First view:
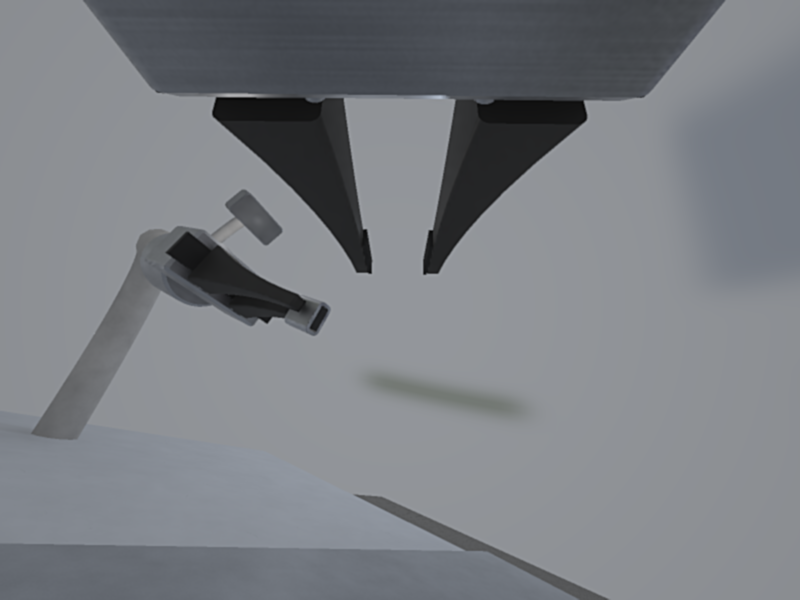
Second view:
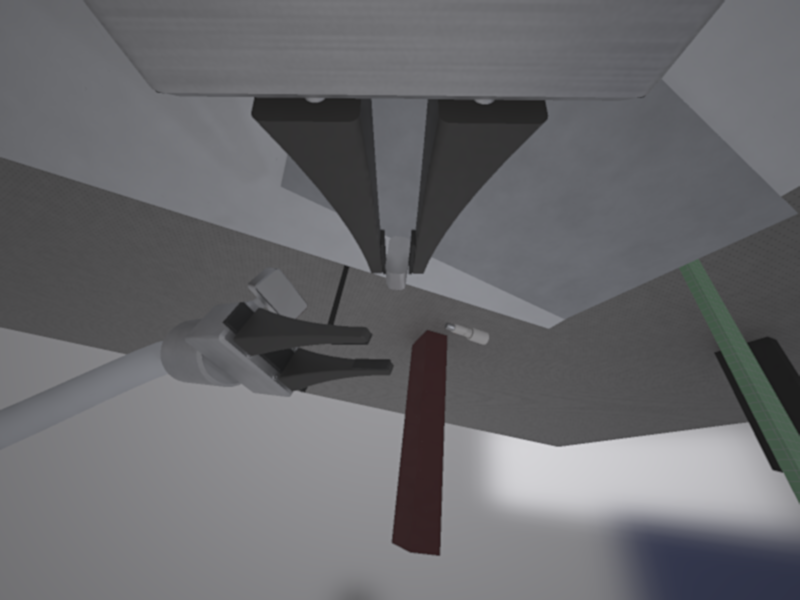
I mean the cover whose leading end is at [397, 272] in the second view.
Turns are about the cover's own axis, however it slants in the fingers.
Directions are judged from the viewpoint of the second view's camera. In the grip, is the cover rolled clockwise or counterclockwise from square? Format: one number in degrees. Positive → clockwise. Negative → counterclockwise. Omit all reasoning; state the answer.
6

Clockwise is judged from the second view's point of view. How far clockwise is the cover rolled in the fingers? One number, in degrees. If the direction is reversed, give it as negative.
6

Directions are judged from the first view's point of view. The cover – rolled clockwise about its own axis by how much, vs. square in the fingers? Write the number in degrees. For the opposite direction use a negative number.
-6

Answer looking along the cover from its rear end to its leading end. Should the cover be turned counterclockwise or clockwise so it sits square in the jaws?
Counterclockwise
